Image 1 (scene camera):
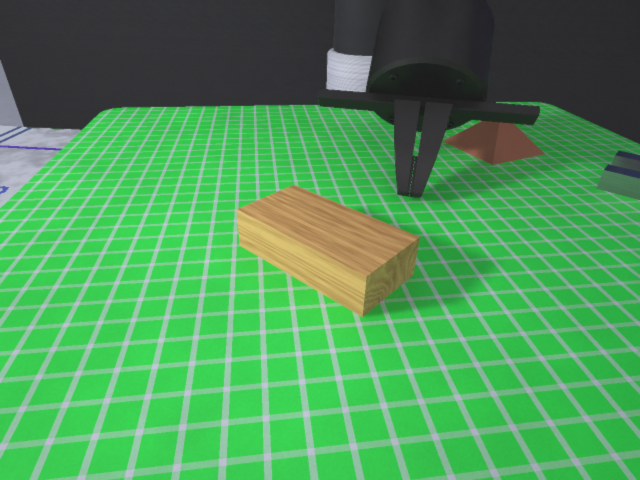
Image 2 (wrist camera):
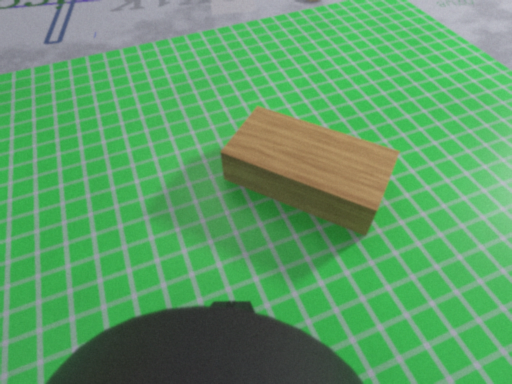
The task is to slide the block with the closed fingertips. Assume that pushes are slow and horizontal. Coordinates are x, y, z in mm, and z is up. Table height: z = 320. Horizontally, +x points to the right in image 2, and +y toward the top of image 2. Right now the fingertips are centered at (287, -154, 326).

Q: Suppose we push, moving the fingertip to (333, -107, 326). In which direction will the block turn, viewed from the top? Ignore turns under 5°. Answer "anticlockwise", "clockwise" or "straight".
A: anticlockwise

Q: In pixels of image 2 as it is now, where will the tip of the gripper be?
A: (342, 198)
